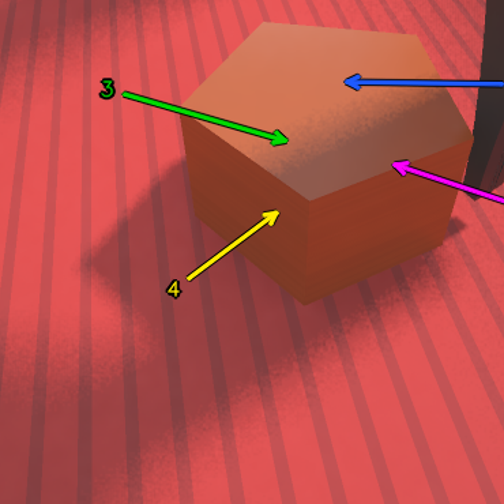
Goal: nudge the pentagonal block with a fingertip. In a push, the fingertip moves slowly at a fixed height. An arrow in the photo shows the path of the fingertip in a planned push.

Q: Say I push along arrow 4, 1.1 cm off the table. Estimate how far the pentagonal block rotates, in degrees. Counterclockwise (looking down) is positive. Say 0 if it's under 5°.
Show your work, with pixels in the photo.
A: The push goes from (188, 278) to (276, 212).
In the photo, it goes mostly right.
The center of mass is at (323, 151). Projected to the push's height, it's at (322, 175).
The push's line passes through the center of mass.
Pushing right, through the center of mass, slides it with almost no turn.
Answer: 0
